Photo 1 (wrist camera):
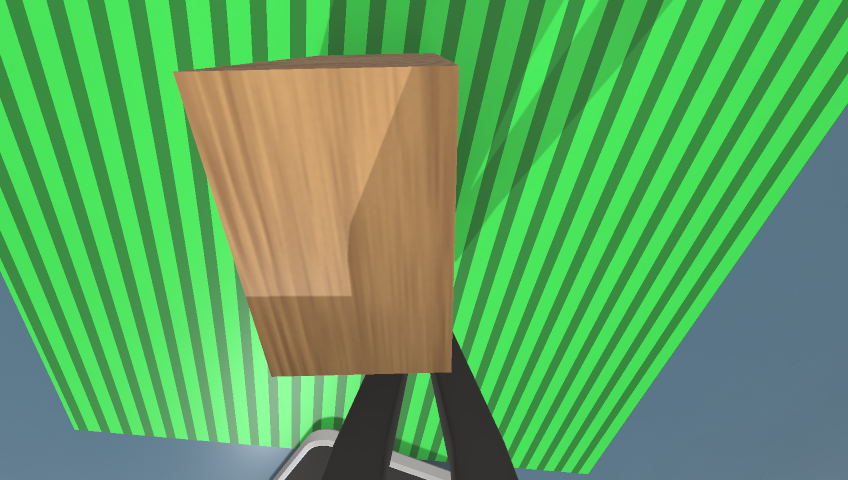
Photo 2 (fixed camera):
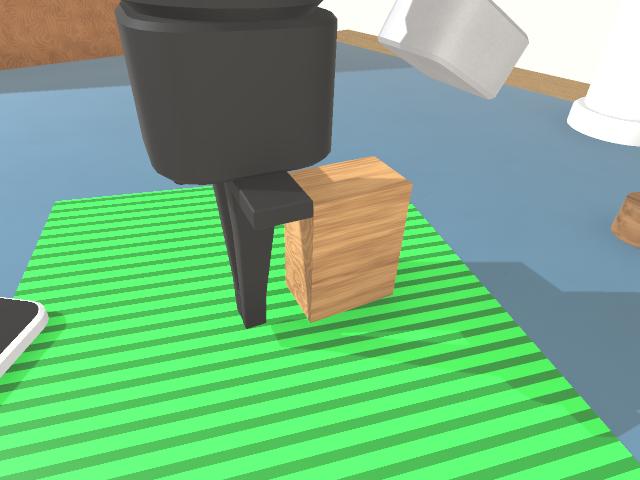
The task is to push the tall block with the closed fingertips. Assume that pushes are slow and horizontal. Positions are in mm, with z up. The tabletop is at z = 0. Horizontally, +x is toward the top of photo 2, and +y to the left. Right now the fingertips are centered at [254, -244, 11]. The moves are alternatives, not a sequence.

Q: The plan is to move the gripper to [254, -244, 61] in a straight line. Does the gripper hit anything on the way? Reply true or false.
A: false

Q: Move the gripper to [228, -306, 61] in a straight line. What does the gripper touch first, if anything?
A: Nothing

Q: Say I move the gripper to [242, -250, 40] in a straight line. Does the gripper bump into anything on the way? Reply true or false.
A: false
